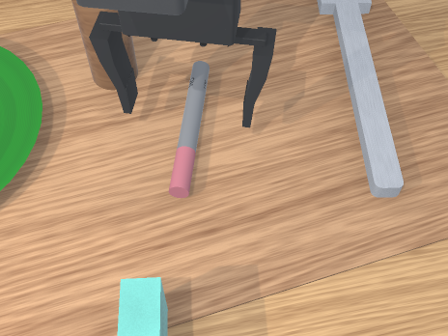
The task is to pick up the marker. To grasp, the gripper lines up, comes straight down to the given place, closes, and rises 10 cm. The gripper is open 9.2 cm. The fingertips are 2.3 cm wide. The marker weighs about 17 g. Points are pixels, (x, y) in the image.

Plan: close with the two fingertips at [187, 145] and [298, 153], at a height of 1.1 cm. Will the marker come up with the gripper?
No.
